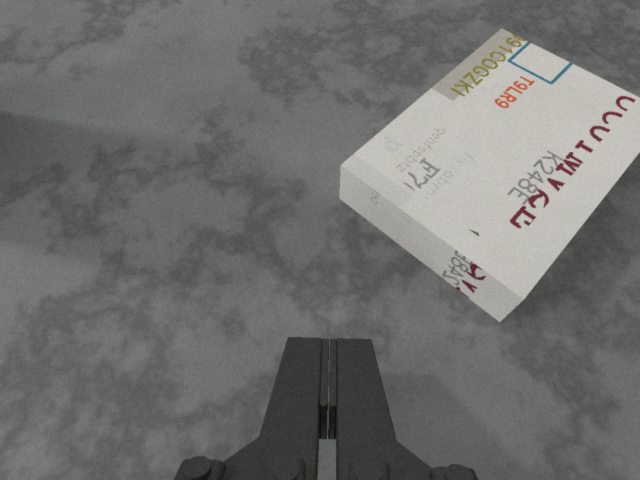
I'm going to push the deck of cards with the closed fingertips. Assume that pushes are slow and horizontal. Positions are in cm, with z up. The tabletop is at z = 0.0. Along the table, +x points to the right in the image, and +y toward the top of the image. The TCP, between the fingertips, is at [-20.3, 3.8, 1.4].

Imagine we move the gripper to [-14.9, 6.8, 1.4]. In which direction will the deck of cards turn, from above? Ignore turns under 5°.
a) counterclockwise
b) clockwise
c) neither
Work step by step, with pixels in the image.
The push goes from [329, 353] to [505, 253].
In the image, it goes mostly right.
The center of mass is at [500, 156]. Projected to the push's height, it's at [505, 148].
The push's line passes below the center of mass.
Pushing right, below the center of mass, turns it counterclockwise.
Answer: a
